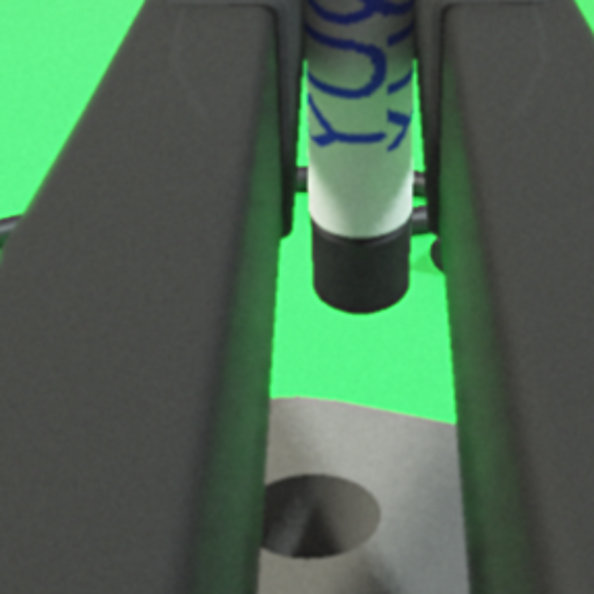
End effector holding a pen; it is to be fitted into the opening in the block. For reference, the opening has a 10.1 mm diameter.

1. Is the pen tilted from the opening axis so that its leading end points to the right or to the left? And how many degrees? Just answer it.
Right, 1 degree
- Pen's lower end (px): x=361, y=288
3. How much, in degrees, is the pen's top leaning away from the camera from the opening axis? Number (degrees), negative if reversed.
-15
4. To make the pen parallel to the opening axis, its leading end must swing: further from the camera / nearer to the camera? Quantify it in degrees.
Nearer, 15 degrees
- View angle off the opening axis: 56 degrees
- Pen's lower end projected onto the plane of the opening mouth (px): x=361, y=315
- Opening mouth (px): x=311, y=514
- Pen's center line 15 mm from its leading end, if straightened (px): x=361, y=137
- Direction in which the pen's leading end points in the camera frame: [0.00, 0.89, 0.46]
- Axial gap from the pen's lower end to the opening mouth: 2.7 mm
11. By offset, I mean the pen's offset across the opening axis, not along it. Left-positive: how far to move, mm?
4.1 mm
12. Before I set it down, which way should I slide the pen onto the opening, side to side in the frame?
Left
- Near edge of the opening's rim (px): x=309, y=559
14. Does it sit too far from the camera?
Yes.
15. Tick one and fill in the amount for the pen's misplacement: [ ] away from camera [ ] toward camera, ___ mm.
Away from camera, 30.9 mm
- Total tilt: 15 degrees
